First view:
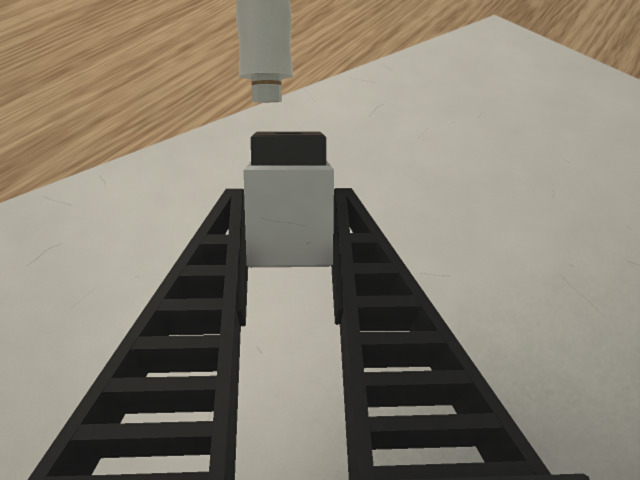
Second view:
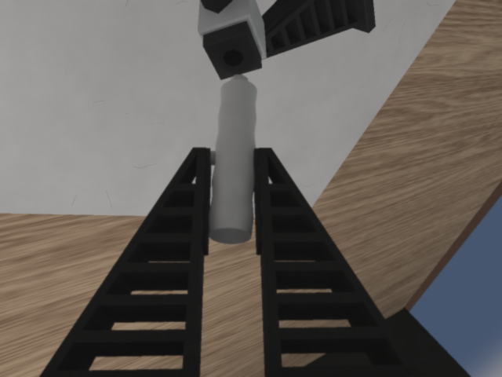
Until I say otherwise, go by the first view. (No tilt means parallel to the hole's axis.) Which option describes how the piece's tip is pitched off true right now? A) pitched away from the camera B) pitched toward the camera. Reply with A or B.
B

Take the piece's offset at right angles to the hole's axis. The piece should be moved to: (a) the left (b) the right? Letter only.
b

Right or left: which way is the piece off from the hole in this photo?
It's off to the left.
